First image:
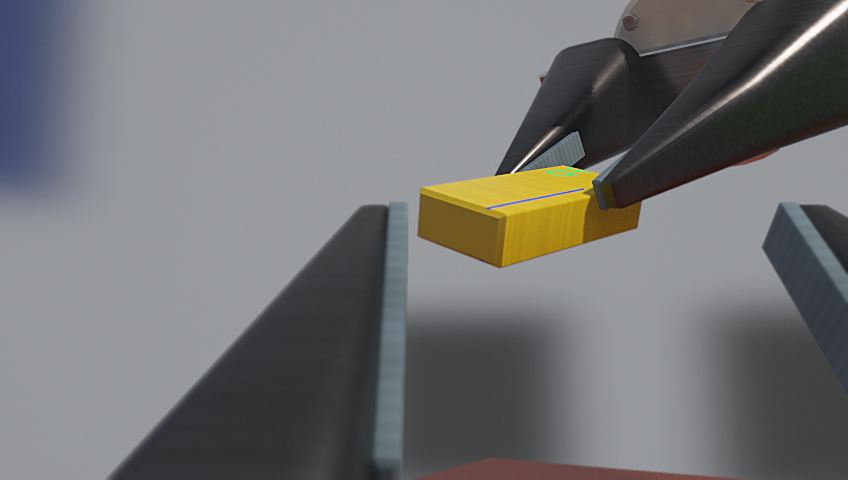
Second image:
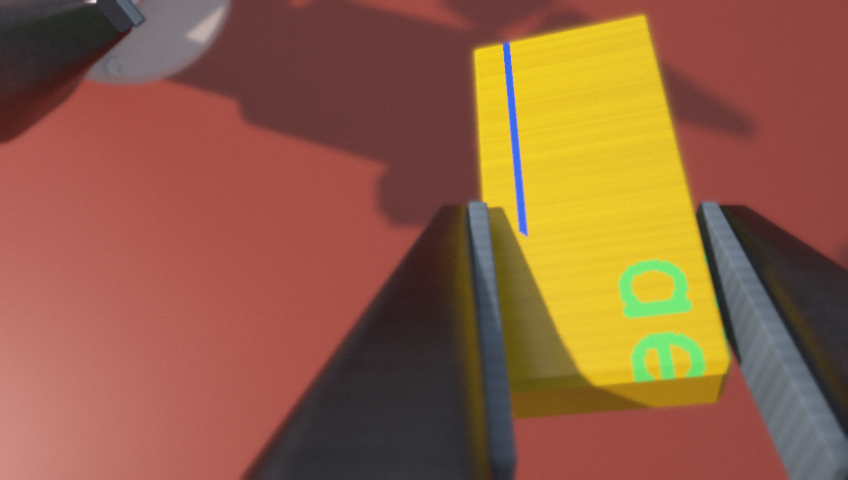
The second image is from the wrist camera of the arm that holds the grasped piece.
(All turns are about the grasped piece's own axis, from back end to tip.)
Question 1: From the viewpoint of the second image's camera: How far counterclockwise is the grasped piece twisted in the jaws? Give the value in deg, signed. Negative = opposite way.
15
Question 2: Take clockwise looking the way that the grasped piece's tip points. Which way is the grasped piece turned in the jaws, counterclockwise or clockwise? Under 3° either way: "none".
counterclockwise
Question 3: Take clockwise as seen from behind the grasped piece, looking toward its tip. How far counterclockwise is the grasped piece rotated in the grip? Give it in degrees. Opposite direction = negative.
15
